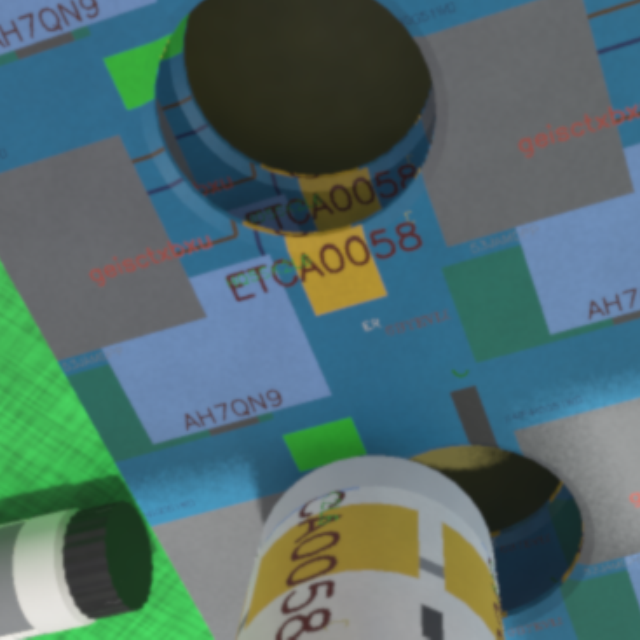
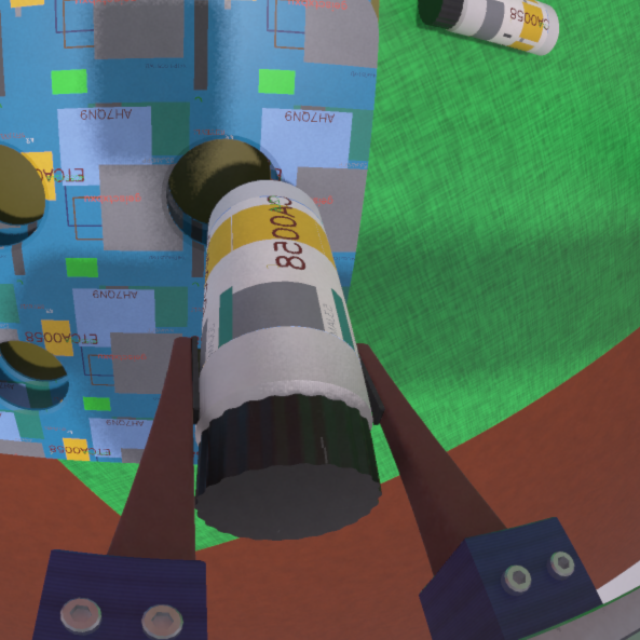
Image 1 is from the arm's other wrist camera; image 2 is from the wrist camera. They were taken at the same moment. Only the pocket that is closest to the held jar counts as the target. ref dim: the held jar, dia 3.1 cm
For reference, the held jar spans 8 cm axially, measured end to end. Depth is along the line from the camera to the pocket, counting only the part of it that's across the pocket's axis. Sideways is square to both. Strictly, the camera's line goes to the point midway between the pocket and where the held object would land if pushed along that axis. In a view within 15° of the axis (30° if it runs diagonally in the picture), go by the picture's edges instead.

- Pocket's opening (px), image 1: (468,543)
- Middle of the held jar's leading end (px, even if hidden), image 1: (376,554)
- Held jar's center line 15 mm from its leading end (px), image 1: (372,621)
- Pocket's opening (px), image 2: (224,196)
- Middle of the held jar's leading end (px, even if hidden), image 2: (264,227)
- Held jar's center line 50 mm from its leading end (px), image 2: (279,367)
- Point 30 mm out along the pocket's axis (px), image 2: (234,239)
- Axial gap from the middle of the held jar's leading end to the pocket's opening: 5.4 mm
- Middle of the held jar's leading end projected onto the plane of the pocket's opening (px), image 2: (262,220)
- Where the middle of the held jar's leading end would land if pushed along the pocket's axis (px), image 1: (377,527)
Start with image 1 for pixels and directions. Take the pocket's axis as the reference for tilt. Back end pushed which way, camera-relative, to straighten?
Away from the camera.
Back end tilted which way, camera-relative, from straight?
Toward the camera.
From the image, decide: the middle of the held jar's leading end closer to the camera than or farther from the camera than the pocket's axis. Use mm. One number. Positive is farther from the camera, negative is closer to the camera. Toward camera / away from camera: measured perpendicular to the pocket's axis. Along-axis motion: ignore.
-3.1
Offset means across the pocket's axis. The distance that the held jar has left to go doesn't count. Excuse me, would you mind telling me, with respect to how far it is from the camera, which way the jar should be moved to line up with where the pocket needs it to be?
Farther from the camera
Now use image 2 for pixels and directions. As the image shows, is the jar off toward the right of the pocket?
Yes
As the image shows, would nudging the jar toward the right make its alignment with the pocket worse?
Yes
